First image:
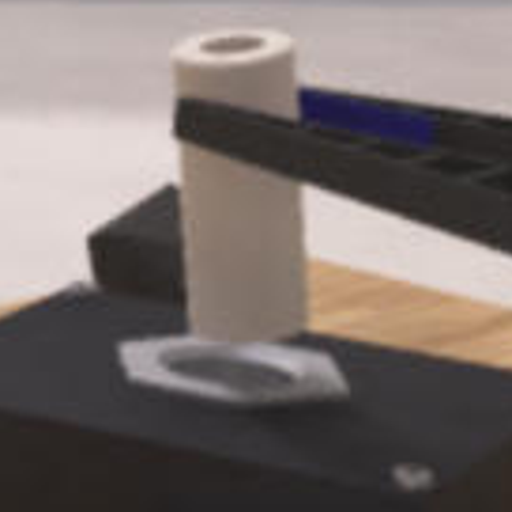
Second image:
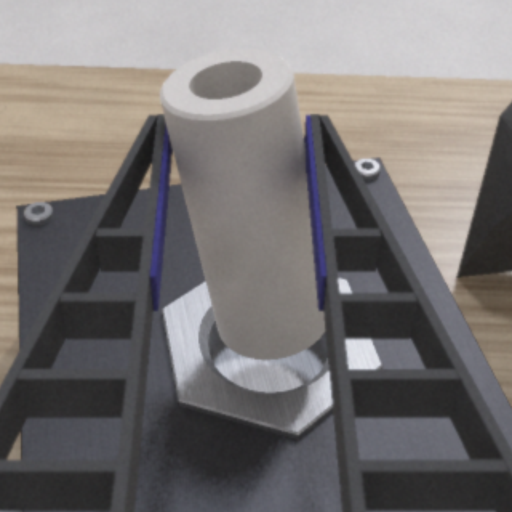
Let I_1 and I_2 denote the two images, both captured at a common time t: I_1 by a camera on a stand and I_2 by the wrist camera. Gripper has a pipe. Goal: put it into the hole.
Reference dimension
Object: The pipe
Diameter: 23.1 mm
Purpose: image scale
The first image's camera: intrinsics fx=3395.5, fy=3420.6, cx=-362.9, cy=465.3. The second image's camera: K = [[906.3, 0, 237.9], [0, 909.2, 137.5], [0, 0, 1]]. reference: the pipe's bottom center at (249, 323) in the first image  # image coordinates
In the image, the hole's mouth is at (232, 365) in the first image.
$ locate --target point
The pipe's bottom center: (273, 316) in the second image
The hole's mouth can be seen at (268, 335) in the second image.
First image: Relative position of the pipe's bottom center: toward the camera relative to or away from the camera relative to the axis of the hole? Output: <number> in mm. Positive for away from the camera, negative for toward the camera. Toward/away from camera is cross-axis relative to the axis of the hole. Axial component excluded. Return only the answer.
-0.8
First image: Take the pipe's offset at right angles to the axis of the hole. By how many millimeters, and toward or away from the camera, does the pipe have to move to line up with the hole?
0.8 mm away from the camera.
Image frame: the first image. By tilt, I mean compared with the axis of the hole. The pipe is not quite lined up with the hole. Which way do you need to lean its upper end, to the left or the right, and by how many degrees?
To the right, 9°
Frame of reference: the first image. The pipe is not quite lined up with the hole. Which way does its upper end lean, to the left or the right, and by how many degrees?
To the left, 9°
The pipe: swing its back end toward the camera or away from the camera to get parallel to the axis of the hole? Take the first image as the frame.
Away
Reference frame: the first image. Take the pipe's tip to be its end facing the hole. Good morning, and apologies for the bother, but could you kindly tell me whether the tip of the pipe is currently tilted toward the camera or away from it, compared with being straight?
Away
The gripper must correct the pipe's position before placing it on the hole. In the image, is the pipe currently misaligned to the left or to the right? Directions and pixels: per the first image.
To the right
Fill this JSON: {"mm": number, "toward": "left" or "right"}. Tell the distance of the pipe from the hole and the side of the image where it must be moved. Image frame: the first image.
{"mm": 2.6, "toward": "left"}
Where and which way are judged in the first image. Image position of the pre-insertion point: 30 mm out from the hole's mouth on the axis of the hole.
(247, 214)
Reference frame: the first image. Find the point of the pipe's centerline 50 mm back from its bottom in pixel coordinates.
(234, 74)
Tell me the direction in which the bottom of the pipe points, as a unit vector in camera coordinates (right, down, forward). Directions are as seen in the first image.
[0.12, 0.93, 0.36]
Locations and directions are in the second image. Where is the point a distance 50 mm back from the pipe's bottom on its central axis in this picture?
(231, 108)
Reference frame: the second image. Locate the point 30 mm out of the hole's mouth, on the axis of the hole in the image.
(272, 231)
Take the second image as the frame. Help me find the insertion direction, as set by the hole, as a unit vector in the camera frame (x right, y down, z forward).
[0.00, 0.79, 0.61]
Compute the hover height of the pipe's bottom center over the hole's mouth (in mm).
8.8 mm
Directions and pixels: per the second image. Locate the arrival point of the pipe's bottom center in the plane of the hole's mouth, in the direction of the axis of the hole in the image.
(272, 345)
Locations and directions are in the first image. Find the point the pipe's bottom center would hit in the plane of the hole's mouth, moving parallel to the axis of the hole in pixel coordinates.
(245, 367)
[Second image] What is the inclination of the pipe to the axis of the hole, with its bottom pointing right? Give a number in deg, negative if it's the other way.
10
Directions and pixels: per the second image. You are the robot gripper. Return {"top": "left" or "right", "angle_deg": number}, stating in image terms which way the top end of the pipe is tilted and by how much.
{"top": "left", "angle_deg": 10}
